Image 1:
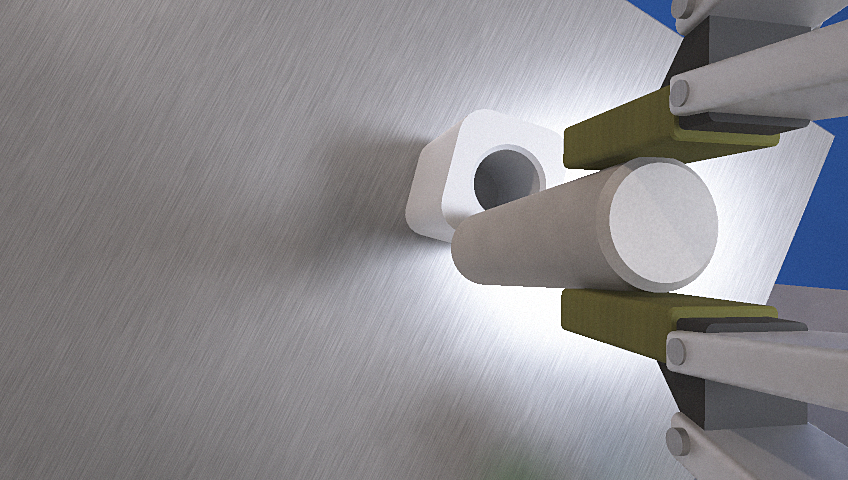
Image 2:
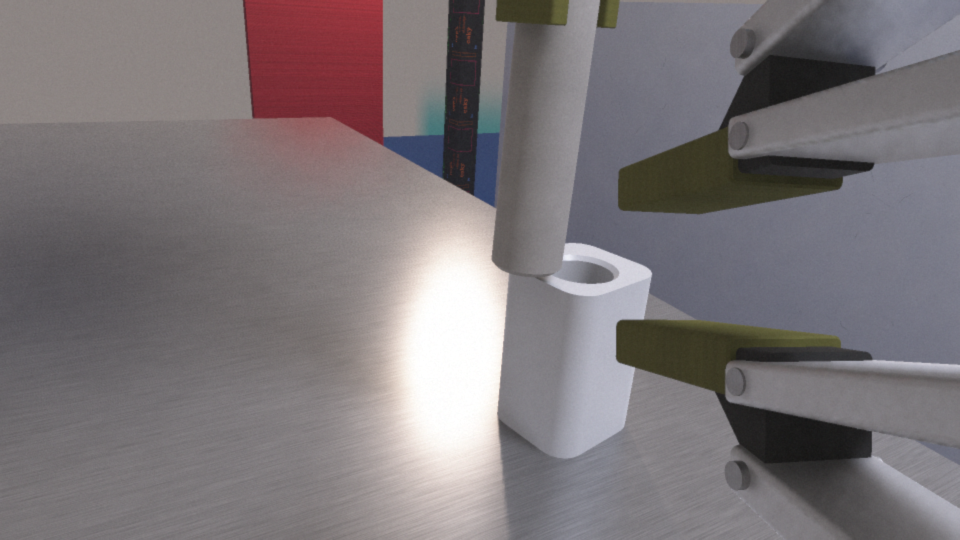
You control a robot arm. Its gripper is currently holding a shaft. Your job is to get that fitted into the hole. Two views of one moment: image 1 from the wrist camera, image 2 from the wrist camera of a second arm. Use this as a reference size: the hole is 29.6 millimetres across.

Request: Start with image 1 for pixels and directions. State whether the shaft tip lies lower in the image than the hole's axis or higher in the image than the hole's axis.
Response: Lower
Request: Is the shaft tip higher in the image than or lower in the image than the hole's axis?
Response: Lower
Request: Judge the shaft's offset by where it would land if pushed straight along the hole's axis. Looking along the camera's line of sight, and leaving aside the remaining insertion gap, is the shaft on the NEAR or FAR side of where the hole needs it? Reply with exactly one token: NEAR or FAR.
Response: NEAR
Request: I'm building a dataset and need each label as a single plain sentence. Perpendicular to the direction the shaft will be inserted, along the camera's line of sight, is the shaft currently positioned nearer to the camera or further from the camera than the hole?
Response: It is positioned nearer to the camera.
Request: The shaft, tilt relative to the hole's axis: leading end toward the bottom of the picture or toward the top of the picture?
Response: Down
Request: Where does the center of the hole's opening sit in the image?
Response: [508, 184]
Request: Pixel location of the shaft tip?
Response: [484, 248]
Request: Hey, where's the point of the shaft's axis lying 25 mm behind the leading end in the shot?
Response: [505, 245]
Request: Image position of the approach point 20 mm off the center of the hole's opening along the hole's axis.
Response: [527, 179]
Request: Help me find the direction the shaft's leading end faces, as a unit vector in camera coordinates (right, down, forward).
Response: [-0.22, 0.06, 0.97]
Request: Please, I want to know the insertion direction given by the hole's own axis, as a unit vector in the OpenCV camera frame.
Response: [-0.22, 0.01, 0.97]
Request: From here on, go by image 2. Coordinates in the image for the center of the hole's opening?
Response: [580, 268]
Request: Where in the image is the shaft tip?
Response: [525, 266]
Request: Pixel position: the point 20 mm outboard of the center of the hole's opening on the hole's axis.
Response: [586, 225]
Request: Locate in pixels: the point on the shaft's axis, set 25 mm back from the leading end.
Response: [533, 207]
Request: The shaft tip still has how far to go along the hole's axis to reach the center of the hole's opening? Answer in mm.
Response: 5 mm
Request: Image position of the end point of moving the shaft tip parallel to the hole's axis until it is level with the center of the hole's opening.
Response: [524, 278]
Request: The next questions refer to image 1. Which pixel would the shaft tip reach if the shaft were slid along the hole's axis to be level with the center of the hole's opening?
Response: [480, 248]
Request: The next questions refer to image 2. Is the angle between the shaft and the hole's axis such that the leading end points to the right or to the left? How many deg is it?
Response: 1° left
